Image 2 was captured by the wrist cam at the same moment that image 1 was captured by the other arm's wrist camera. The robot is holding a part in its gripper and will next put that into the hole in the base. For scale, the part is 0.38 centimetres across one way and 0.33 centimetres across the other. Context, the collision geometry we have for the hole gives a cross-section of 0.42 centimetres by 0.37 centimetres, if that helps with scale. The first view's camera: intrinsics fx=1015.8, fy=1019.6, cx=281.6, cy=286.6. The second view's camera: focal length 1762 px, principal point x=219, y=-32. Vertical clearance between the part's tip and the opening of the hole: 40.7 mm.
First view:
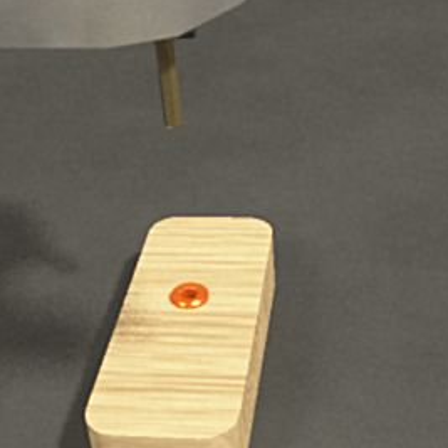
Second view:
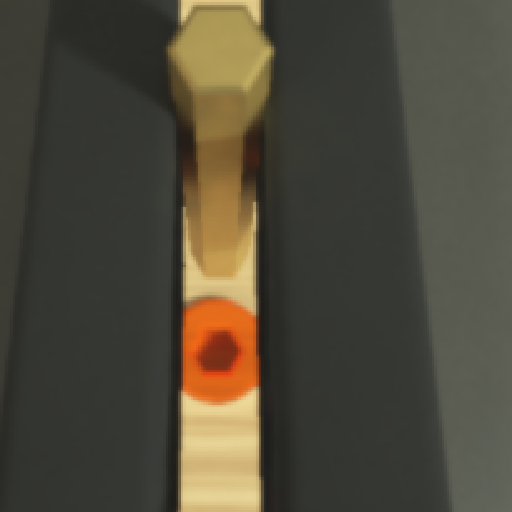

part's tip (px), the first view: x=173, y=124
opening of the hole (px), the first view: x=189, y=292
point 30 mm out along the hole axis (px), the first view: x=175, y=176
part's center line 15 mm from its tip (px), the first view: x=165, y=55
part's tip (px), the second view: x=219, y=252
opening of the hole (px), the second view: x=216, y=350
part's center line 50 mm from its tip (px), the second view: x=219, y=56
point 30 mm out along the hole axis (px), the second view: x=216, y=311
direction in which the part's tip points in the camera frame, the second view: [0.00, 0.30, 0.95]
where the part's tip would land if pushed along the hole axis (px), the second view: x=219, y=320
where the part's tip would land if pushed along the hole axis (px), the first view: x=192, y=286

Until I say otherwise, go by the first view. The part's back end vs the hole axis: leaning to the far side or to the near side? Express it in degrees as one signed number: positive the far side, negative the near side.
0

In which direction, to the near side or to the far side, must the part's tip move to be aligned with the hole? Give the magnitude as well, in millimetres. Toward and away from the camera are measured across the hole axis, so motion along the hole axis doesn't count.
near side, 2.4 mm

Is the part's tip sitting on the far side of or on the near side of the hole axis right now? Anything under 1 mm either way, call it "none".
far side
